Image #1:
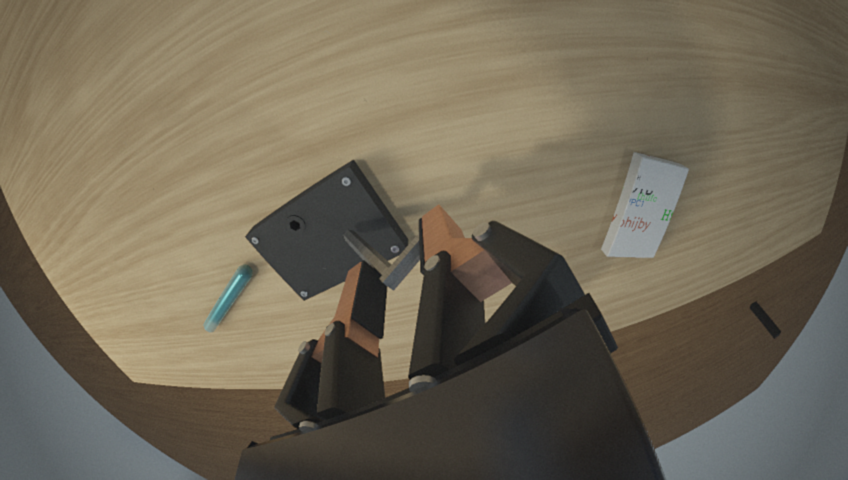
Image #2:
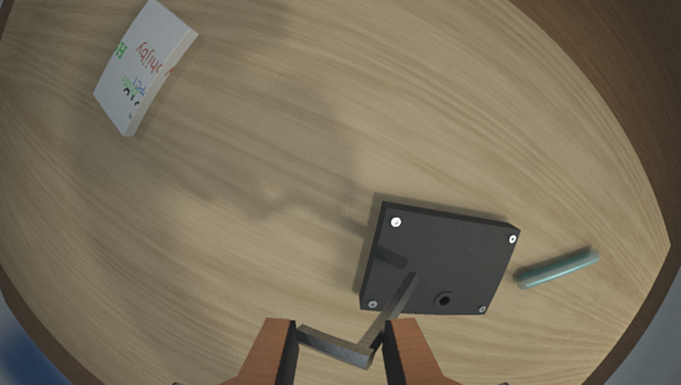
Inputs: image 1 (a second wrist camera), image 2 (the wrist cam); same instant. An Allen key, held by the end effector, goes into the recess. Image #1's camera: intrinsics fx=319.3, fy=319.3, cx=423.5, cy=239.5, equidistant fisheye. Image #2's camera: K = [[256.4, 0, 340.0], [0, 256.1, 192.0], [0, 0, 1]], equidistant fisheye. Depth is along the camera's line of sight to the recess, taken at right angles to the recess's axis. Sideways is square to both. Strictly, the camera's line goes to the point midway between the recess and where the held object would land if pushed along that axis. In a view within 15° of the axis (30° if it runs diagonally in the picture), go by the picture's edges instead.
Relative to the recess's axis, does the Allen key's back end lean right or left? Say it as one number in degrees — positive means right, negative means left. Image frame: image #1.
+15
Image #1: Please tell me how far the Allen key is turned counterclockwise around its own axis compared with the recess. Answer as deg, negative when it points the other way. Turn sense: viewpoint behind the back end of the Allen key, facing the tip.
+10
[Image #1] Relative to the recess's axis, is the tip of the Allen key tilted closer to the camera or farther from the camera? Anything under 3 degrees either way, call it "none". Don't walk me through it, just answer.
farther
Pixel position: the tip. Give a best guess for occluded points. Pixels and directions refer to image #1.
(349, 235)
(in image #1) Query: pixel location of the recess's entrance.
(294, 225)
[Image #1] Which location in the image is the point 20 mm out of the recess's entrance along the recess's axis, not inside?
(283, 245)
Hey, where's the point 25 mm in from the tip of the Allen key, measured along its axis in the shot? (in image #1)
(363, 249)
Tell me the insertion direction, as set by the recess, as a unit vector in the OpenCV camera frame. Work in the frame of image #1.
[-0.03, -0.54, 0.84]
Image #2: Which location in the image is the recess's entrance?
(444, 301)
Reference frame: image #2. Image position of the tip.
(412, 277)
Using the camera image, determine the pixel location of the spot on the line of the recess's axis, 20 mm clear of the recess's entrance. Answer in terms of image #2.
(457, 323)
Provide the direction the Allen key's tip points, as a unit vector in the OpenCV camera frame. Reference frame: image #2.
[0.48, -0.10, 0.87]
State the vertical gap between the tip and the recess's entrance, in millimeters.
7.5
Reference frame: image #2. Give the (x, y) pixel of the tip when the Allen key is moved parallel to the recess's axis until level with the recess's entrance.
(409, 269)
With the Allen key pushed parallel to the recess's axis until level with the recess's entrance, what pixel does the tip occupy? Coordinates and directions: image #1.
(351, 228)
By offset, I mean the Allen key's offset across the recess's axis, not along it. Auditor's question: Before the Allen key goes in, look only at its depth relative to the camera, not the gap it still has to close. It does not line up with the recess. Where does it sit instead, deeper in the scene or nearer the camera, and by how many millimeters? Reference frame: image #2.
Nearer the camera, 31.6 mm
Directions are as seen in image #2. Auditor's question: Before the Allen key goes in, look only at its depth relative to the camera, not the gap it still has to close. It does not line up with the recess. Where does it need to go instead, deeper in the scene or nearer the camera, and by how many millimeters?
Deeper in the scene, 31.6 mm
